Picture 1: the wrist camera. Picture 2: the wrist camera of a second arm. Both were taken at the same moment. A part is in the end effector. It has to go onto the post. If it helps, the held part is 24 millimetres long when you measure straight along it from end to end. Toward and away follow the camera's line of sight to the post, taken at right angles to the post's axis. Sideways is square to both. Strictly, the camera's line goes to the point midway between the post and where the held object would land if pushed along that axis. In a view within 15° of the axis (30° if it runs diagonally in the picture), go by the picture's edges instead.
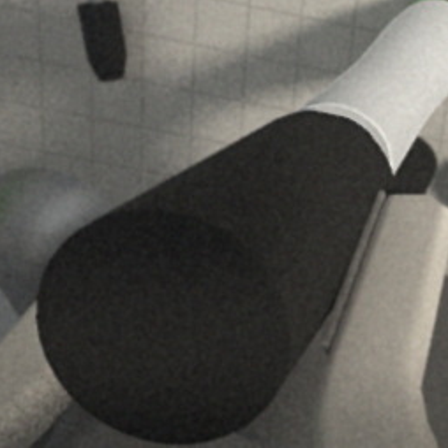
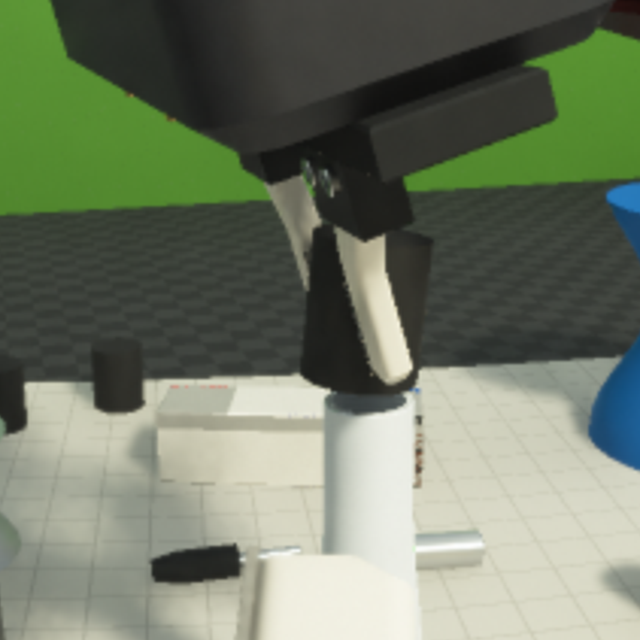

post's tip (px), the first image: (333, 159)
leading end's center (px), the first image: (317, 187)
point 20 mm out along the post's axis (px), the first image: (239, 267)
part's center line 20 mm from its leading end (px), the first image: (202, 294)
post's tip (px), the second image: (368, 399)
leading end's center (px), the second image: (358, 378)
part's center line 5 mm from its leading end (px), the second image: (361, 349)
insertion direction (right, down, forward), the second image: [0.00, 0.98, 0.18]
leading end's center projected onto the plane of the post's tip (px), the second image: (358, 400)
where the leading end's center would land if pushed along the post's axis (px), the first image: (331, 171)

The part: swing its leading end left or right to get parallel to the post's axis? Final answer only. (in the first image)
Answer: left

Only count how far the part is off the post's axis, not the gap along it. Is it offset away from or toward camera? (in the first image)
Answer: Away

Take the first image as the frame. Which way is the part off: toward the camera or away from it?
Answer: Away from the camera, 2 mm.

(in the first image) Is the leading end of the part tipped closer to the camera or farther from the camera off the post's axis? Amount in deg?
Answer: farther, 4°

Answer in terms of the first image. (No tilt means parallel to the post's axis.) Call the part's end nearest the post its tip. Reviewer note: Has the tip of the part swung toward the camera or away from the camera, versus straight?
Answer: The tip has swung 4° away from the camera.
